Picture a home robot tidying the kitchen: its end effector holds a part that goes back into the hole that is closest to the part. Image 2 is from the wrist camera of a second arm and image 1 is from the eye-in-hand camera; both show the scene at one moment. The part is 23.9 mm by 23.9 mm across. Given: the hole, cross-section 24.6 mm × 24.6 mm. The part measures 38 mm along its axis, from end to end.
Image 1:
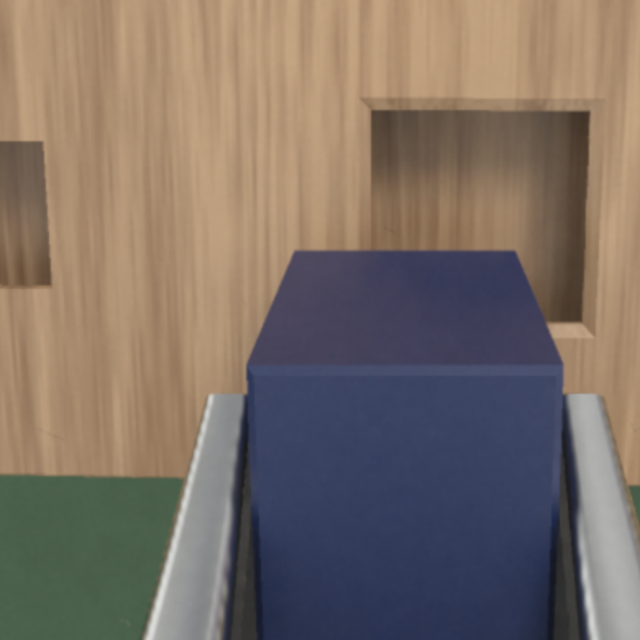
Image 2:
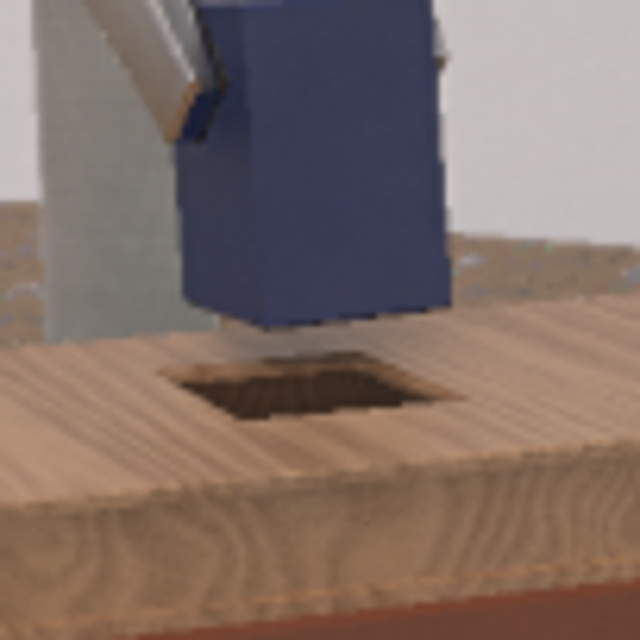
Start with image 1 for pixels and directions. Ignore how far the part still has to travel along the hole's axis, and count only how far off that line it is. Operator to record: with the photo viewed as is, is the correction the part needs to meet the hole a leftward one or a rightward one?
Rightward

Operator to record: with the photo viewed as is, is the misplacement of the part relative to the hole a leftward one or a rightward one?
Leftward

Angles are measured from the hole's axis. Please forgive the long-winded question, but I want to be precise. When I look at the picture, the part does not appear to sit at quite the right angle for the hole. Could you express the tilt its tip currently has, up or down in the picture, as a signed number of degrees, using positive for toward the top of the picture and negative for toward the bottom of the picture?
+3°

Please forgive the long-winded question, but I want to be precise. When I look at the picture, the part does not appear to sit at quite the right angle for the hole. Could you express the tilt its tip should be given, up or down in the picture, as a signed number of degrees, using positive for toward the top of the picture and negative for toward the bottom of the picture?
-3°

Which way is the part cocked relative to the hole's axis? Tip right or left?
Left

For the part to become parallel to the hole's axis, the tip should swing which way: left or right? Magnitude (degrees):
Right, 2°

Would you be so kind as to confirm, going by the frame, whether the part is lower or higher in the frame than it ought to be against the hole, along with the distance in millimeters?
Lower, 14 mm

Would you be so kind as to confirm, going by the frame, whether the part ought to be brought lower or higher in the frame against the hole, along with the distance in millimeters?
Higher, 14 mm

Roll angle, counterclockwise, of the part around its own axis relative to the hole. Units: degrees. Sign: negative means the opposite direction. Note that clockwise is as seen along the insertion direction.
0
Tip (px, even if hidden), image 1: [404, 352]
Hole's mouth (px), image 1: [478, 220]
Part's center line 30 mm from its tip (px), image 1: [404, 469]
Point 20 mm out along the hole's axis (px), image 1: [487, 253]
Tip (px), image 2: [314, 307]
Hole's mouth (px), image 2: [303, 383]
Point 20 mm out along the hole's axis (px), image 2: [300, 212]
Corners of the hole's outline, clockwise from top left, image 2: [162, 371], [354, 353], [455, 397], [248, 417]
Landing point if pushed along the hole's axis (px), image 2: [315, 353]
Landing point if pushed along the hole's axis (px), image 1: [406, 339]
